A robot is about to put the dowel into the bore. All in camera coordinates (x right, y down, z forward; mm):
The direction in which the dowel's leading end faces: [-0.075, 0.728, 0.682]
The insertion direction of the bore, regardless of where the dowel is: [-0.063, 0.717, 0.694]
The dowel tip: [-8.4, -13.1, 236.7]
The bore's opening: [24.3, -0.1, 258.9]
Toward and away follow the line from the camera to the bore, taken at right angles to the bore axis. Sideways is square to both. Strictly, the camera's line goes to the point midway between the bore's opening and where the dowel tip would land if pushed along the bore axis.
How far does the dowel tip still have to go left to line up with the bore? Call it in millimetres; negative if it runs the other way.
-33

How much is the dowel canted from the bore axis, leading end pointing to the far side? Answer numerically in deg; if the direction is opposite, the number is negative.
-1

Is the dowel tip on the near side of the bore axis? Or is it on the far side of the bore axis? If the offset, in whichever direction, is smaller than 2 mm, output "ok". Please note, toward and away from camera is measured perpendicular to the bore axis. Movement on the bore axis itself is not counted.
near side

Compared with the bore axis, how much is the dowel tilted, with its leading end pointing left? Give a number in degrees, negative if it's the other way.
1
